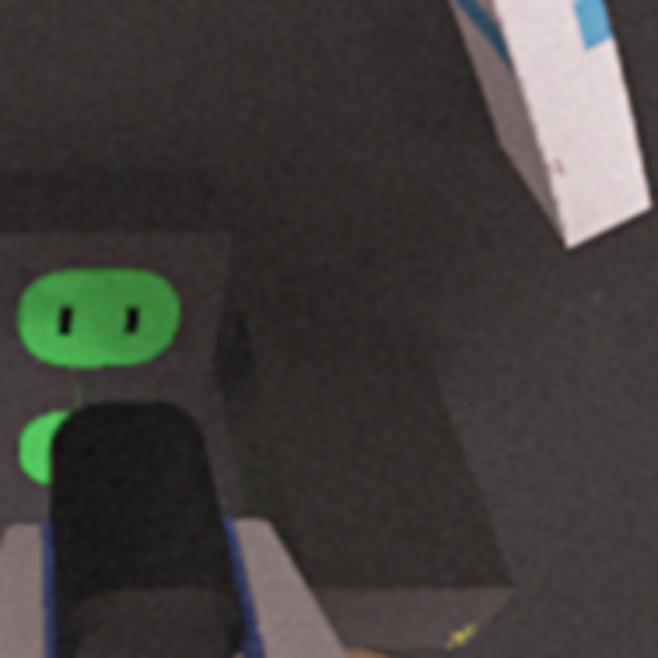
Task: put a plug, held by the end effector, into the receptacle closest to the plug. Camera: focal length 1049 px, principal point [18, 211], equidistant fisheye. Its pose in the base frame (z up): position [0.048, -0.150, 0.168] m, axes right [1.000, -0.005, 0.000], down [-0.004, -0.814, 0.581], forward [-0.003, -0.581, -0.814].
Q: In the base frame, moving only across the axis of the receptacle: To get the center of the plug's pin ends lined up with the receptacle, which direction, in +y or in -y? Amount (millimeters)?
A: -y, 0.9 mm
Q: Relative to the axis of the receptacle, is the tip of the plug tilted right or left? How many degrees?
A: Left, 1 degree
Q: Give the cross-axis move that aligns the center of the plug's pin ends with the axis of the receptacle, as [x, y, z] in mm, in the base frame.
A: [-2.0, -0.9, 0.0]
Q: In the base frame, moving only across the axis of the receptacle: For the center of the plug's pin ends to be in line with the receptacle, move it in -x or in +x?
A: -x
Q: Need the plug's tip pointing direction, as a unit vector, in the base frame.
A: [0.00, -0.16, -0.99]
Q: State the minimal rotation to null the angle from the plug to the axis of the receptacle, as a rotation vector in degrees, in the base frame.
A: [9, 0, 0]
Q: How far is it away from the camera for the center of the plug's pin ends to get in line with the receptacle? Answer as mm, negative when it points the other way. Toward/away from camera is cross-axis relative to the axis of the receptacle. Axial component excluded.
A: 0.7
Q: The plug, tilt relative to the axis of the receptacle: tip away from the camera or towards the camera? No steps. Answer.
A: Away
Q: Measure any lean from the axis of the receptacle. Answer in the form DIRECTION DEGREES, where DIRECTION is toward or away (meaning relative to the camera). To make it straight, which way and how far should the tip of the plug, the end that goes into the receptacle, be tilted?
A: toward 9
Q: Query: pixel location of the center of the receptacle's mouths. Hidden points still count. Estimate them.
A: [99, 320]
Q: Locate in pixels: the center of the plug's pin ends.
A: [116, 387]
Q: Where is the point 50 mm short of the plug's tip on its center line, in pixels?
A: [144, 598]
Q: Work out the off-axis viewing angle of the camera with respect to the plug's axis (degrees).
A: 36 degrees
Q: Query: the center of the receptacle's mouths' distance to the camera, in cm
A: 19.9 cm
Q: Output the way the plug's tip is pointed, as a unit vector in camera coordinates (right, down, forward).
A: [0.00, -0.44, 0.90]
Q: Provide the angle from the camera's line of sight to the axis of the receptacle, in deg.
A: 42 degrees
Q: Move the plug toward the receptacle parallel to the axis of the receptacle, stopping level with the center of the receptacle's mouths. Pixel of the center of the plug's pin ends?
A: [109, 316]
